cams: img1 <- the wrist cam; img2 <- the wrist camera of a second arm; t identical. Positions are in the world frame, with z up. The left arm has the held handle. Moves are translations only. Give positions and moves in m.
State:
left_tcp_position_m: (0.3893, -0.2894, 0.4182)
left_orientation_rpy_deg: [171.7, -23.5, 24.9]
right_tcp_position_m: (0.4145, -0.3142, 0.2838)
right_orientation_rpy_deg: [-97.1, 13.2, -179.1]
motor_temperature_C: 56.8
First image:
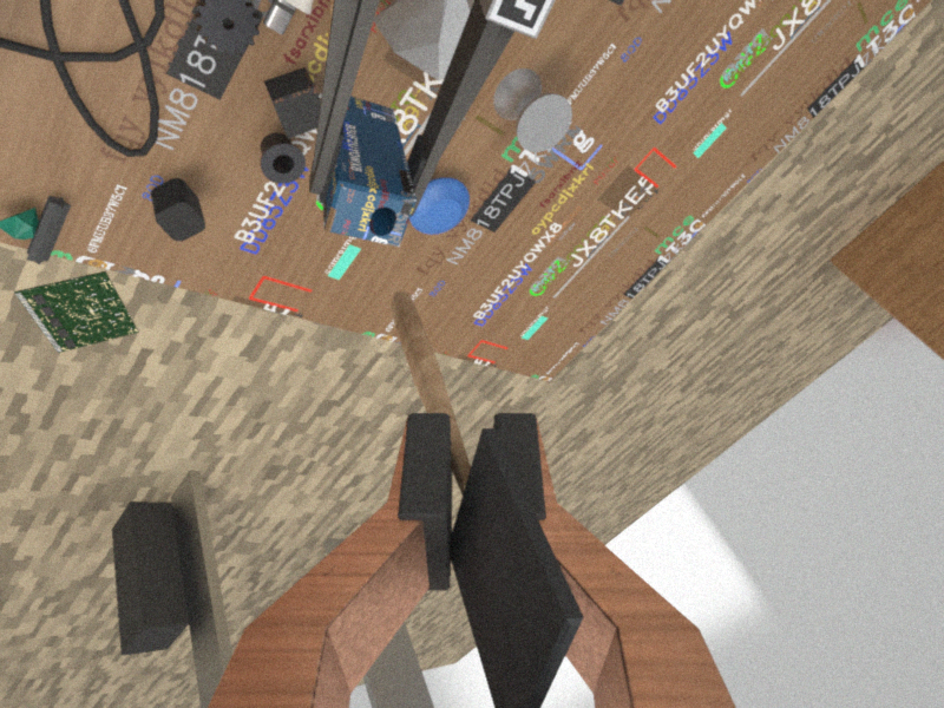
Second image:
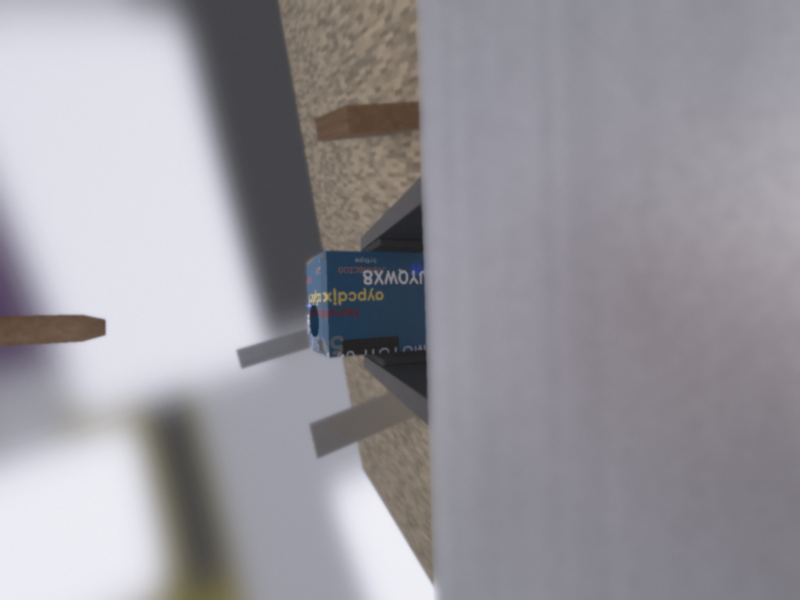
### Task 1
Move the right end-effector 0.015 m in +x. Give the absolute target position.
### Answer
(0.4295, -0.3142, 0.2838)
